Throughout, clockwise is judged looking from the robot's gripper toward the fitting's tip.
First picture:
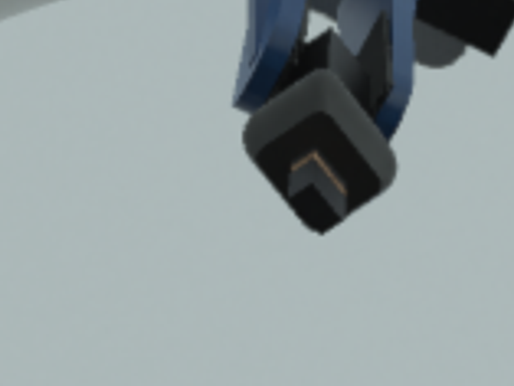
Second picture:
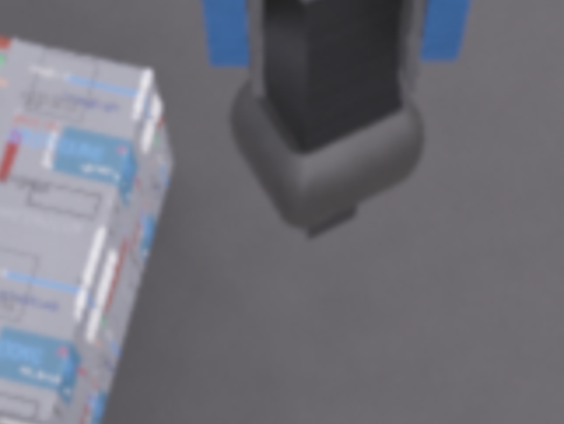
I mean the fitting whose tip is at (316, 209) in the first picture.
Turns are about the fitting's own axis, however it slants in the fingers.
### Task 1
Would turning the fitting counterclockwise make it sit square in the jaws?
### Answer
no
